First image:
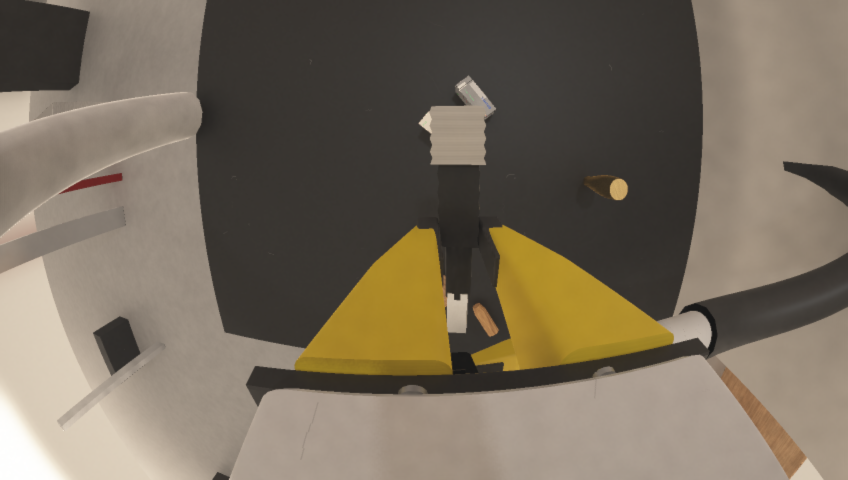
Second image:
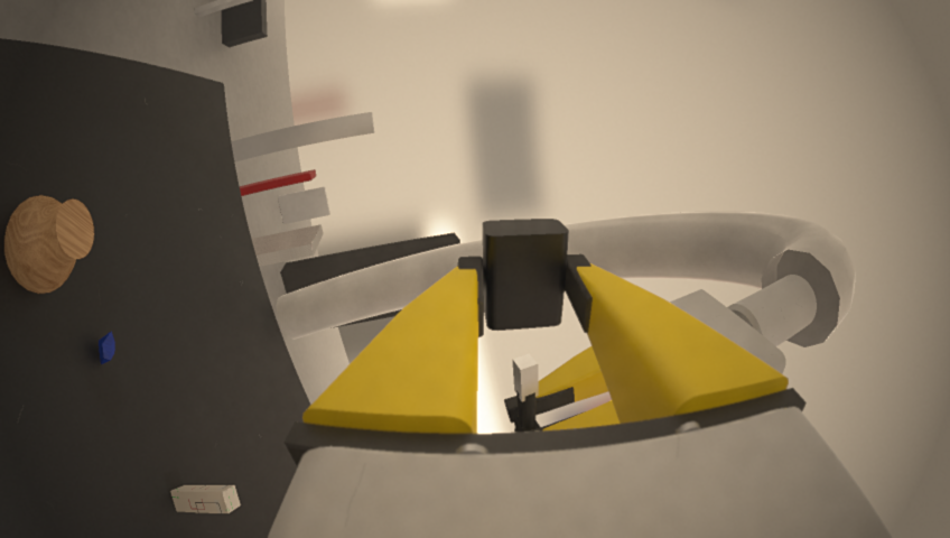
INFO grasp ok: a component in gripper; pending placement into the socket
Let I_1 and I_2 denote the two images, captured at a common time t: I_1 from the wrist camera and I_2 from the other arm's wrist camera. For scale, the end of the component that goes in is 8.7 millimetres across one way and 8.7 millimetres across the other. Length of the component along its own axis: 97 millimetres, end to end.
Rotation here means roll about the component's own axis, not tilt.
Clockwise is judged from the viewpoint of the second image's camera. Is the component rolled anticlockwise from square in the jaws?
Yes
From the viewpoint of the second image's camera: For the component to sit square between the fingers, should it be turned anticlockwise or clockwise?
Clockwise
